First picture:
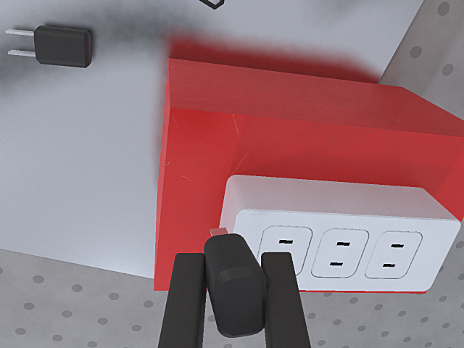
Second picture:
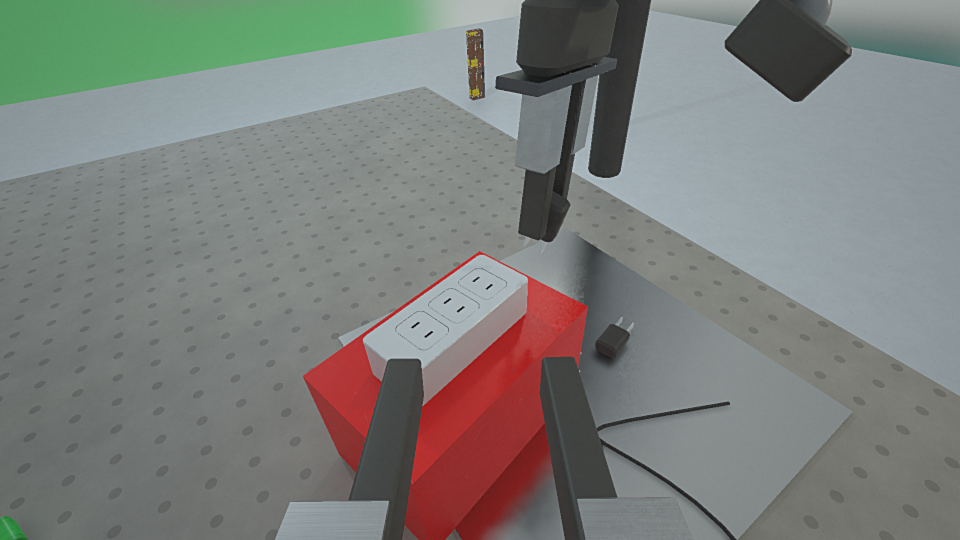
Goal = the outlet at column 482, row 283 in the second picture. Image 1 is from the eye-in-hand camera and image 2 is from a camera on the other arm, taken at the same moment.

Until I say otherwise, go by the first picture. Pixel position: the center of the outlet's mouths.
(283, 252)
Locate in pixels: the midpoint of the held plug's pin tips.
(218, 244)
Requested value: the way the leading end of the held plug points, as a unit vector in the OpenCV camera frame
[-0.18, -0.20, 0.96]
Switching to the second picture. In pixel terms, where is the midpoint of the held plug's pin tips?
(533, 248)
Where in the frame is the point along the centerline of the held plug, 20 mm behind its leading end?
(541, 229)
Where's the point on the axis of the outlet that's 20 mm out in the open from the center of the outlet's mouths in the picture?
(481, 261)
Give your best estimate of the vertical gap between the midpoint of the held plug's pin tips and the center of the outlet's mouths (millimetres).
18.3
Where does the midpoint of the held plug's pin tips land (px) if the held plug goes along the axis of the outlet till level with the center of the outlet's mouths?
(532, 268)
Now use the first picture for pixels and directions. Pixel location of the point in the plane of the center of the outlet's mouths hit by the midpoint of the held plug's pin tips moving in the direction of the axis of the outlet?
(213, 218)
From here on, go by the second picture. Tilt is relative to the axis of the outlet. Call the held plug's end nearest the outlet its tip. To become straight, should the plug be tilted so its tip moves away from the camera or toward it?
It should be tilted so its tip moves toward the camera.
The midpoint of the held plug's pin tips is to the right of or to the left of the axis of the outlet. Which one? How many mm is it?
36.4 mm right
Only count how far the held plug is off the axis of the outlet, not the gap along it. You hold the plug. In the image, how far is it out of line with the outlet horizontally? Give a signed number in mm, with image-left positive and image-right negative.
-36.4 mm
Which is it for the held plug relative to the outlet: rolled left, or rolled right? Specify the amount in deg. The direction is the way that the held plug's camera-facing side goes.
9.4 degrees right
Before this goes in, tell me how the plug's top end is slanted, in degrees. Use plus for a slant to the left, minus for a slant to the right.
-13.0°
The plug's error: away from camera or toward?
Away from the camera.
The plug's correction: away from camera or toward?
Toward the camera.
